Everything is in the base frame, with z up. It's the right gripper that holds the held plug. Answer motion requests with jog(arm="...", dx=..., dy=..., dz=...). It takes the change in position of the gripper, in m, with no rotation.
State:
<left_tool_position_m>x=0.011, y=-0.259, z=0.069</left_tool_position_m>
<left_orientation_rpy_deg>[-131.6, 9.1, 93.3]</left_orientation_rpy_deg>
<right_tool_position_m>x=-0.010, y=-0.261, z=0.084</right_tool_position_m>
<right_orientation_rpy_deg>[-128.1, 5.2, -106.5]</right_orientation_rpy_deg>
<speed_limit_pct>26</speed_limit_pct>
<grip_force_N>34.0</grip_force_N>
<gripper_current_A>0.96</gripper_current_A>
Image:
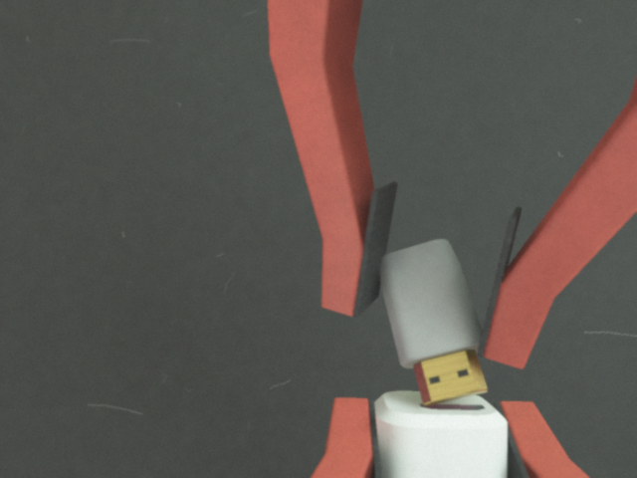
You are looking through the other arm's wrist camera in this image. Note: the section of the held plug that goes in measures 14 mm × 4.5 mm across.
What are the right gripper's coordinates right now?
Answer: x=-0.010, y=-0.261, z=0.084
